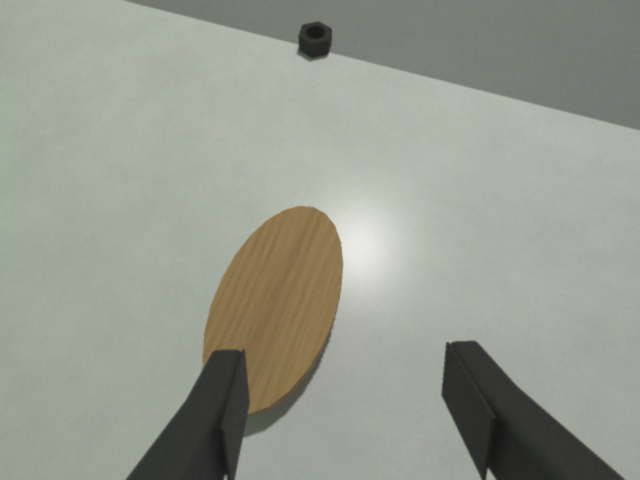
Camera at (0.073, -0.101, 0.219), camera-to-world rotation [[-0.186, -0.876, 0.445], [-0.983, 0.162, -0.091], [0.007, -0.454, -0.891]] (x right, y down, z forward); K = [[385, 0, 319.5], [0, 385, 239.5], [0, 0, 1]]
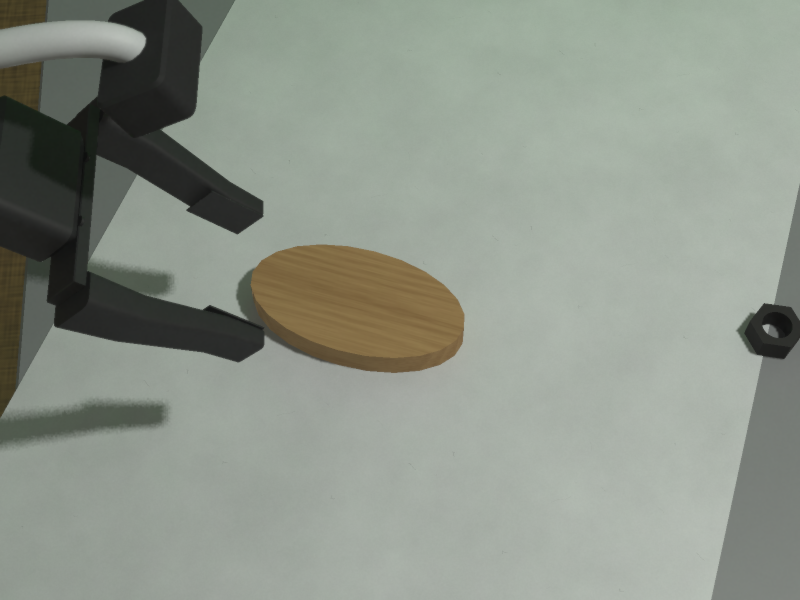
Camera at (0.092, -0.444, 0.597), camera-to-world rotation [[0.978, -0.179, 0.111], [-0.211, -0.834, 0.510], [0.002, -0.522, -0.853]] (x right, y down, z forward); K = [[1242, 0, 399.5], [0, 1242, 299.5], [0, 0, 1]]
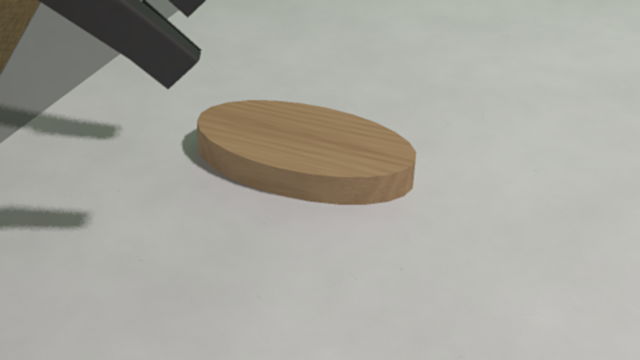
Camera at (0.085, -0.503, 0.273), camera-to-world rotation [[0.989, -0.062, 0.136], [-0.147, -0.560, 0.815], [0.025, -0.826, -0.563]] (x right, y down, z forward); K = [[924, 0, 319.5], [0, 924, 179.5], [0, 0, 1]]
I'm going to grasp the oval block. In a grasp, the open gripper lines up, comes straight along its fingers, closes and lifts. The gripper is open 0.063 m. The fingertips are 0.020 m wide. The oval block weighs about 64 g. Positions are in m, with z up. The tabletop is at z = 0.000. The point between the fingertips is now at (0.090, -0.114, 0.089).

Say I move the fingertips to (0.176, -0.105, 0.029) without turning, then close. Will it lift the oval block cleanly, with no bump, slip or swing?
No.

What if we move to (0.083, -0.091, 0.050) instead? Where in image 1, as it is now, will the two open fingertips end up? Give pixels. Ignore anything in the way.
(207, 418) and (365, 411)
